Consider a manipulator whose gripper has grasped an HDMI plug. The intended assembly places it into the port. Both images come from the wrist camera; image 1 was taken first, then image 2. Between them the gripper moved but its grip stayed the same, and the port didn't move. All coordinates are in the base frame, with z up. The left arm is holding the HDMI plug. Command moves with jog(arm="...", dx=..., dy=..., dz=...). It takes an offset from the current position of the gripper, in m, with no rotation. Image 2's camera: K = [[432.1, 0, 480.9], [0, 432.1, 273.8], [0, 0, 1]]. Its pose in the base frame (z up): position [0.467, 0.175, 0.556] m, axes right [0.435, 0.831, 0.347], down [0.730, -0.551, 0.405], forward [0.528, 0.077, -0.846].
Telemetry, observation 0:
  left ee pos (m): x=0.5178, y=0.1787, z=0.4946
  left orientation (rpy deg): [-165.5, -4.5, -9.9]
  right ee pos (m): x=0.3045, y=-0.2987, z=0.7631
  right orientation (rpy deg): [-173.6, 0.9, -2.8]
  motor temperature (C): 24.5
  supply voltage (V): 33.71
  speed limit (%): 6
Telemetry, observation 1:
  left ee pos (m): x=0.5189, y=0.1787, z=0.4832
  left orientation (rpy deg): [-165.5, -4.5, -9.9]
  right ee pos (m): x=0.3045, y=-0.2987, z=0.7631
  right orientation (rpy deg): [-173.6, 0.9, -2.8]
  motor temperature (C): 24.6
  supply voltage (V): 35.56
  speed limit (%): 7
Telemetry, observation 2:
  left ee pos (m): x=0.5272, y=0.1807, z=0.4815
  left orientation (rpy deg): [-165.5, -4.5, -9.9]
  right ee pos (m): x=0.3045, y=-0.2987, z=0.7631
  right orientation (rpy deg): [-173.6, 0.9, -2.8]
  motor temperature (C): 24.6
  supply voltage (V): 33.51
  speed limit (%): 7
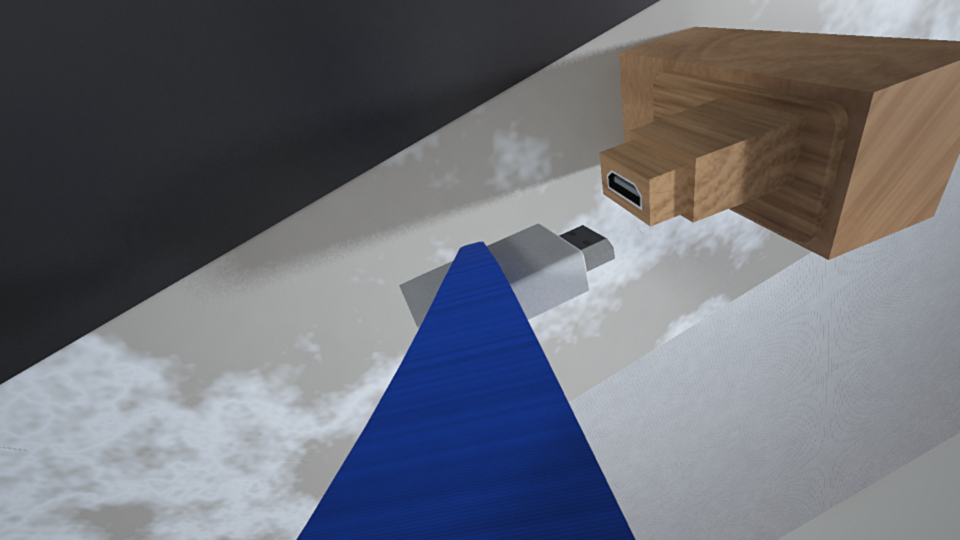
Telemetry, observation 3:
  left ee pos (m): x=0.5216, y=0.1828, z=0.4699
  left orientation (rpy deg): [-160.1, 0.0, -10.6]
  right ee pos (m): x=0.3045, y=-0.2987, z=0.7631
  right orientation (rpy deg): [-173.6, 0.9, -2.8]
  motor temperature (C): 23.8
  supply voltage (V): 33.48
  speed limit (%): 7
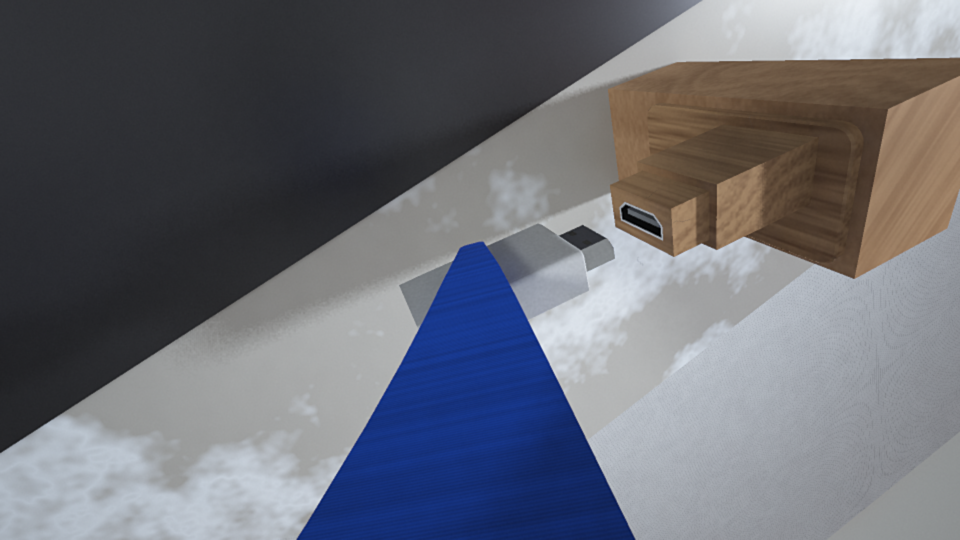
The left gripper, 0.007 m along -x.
jog(arm="left", dx=-0.0070, dy=0.0000, dz=0.0000)
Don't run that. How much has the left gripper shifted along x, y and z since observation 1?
x=0.0027, y=0.0041, z=-0.0133
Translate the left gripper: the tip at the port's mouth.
jog(arm="left", dx=0.0023, dy=0.0121, dz=-0.0001)
